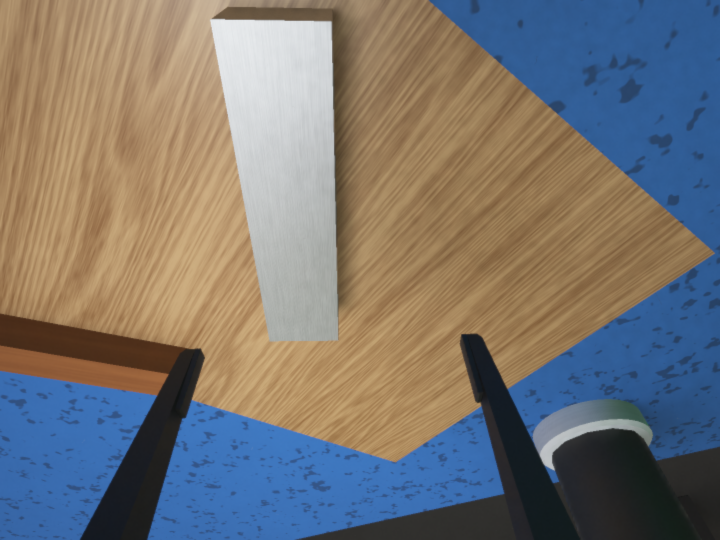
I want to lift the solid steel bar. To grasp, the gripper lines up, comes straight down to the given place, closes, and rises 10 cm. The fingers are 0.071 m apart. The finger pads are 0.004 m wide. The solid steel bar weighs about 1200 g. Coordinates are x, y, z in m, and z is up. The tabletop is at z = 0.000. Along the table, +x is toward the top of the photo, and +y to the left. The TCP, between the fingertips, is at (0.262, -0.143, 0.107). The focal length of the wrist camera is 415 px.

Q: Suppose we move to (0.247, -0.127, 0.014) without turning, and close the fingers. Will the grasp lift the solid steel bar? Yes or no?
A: Yes

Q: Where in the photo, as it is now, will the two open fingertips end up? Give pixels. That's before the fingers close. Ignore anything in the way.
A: (229, 216) and (380, 207)

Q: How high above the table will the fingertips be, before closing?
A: 0.014 m

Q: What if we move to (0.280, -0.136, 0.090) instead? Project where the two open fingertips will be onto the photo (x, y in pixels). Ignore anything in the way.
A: (182, 262) and (434, 248)

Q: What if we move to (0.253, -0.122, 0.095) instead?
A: (155, 341) and (382, 329)
